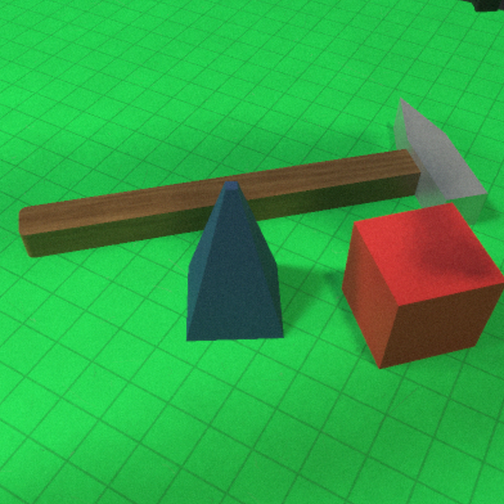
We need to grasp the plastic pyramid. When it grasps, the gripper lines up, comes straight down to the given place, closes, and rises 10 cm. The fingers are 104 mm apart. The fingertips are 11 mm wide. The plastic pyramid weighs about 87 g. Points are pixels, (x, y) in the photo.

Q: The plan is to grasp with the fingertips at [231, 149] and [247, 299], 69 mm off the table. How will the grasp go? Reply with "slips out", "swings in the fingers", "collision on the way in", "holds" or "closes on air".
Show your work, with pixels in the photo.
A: Way in: clear.
The fingers overlap it by 21 mm from their tips.
Width at the pads: 16 mm
Once gripped, the pads press on it about 15° from head-on.
Weight: about 87 g
Center of mass: [233, 273], 4 mm horizontally from the middle of where it's gripped
The pads can hold that.
Answer: holds
